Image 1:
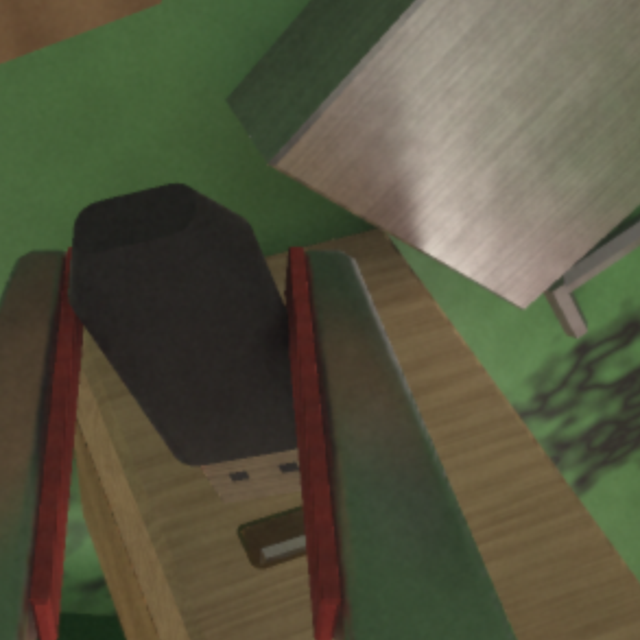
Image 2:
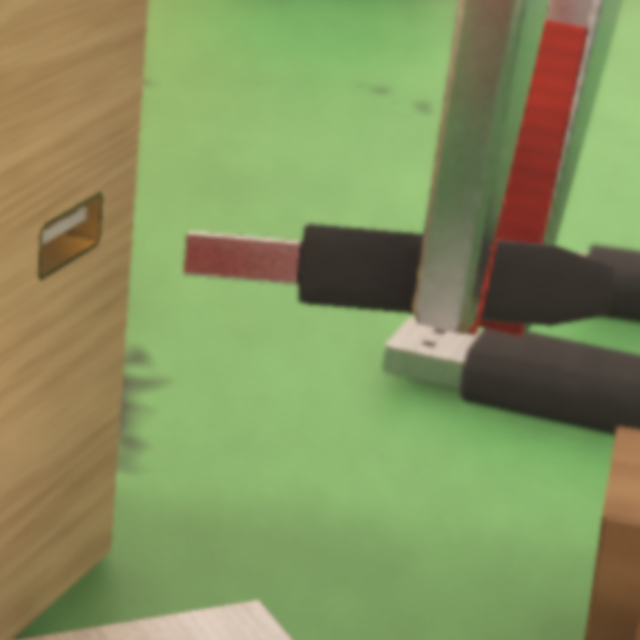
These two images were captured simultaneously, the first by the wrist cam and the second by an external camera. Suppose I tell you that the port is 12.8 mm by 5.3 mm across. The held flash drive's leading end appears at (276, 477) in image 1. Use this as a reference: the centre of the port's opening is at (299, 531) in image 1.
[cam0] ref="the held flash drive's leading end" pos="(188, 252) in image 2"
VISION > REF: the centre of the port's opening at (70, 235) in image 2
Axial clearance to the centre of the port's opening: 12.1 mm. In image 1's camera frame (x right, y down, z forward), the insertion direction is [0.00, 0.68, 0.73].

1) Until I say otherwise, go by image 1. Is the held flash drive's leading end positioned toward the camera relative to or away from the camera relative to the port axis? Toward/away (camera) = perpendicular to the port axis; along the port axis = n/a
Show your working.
Image 1: leading end at (276, 477), port at (299, 531)
Image 2: leading end at (188, 252), port at (70, 235)
Let g be the gap along the axis, d the offset away from image 1's camera, and s the offset to the right in image 1
s ≈ -3.3 mm
In image 1 it looks 5.3 mm out along the axis: 0.54 g + 0.84 d + 0.02 s = 5.3
In image 2 it looks 12.4 mm out along the axis: 0.9 g - 0.05 d - 0.43 s = 12.4
Solving: g = 12.1 mm, d = -1.4 mm
So: Toward

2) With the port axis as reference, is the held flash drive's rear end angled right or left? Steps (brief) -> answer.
Leading end at (276, 477)
30 mm back along its center line: (191, 322)
If it were straight, that would be at (296, 277)
The difference has a component of 98.0 px left
At about 11.46 px/mm, that's 98.0 / 11.46 = 8.6 mm
Its rear end leans asin(8.6 / 30) = 17° that way, so its leading end points right
So: Left

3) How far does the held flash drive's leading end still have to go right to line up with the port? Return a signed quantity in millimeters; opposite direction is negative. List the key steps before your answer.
Leading end at (276, 477), port at (299, 531)
Gap along the axis ≈ 12.1 mm
Pushed straight in, it lands at (269, 537)
Its miss has a component of 28.4 px left
Scale that way ≈ 8.66 px/mm
Offset = 28.4 / 8.66 = 3.3 mm
So: 3.3

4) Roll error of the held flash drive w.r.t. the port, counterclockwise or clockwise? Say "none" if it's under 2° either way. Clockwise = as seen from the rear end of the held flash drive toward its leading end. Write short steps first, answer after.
Across its leading end, its midline runs from (222, 486) to (330, 467)
Matched to the port, that would run from (226, 502) to (325, 451)
So it's rolled about 20° clockwise
So: Clockwise

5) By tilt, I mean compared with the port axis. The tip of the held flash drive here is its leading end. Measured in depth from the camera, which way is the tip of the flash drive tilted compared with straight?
Away from the camera

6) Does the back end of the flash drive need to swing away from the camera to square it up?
Yes

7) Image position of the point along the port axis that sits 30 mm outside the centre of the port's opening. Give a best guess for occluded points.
(322, 361)

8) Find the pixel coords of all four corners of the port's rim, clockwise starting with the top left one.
(239, 529), (339, 498), (358, 533), (257, 566)

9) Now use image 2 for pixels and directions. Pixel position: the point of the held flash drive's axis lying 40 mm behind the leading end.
(565, 286)

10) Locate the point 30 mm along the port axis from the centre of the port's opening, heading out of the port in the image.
(332, 296)

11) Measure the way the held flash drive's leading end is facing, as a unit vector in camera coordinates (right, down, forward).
[-1.00, -0.09, -0.02]

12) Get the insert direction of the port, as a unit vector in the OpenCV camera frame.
[-0.93, -0.20, 0.30]

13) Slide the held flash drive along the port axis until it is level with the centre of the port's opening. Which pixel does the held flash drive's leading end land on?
(86, 228)
